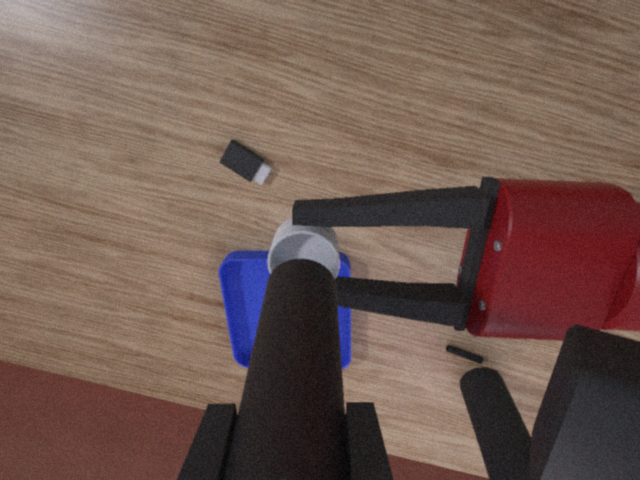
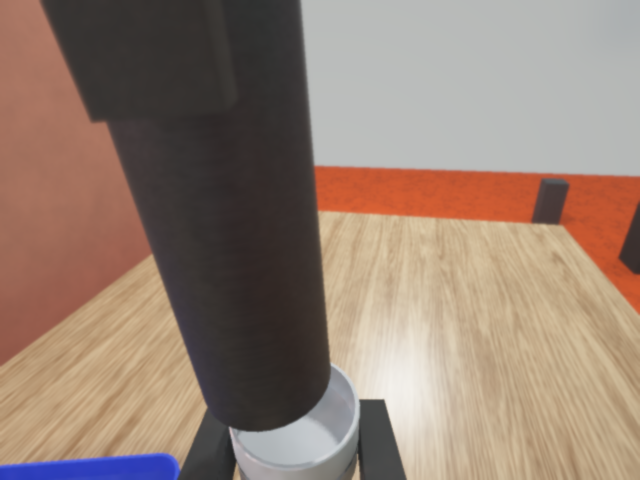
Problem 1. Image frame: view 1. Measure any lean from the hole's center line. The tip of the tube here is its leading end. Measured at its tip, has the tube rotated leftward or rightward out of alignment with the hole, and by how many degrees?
Leftward, 1.6°
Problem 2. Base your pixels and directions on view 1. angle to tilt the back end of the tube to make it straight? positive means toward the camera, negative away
+2.7°
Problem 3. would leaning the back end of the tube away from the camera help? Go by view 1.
no
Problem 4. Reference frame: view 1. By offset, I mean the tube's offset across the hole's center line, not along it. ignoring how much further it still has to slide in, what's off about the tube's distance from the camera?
it's too far
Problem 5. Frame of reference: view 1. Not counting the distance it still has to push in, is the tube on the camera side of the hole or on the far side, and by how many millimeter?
On the far side, 6.4 mm.
